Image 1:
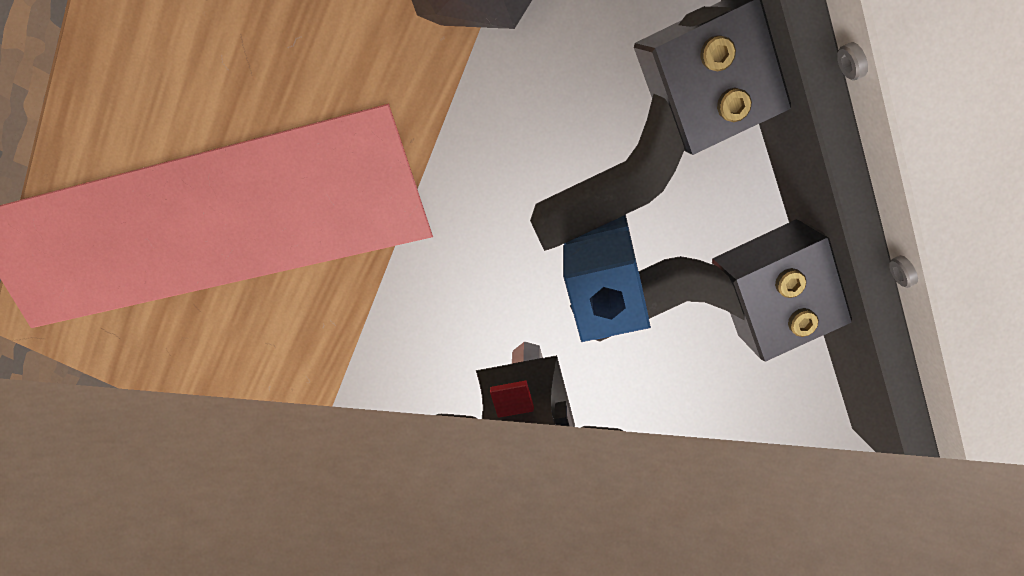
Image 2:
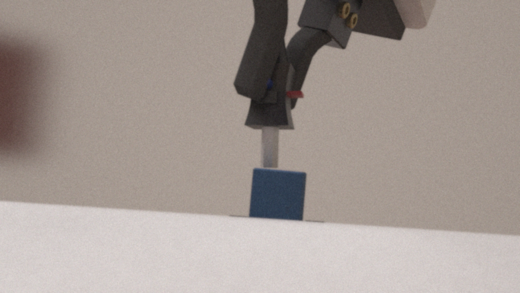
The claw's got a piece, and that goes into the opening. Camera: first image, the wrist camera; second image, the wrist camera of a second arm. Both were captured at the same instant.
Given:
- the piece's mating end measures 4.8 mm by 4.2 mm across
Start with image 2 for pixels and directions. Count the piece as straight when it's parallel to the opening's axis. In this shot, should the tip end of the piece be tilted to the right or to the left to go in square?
It should be tilted to the left.
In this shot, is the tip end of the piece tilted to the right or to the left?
It's tilted to the right.
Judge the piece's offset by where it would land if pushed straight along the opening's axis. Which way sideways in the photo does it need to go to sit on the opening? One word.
right
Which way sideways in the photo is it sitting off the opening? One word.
left
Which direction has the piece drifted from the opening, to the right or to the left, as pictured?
It has drifted to the left.
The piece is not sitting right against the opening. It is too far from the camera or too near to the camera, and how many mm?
Too far from the camera, by 14.0 mm.
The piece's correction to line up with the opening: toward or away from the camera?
Toward
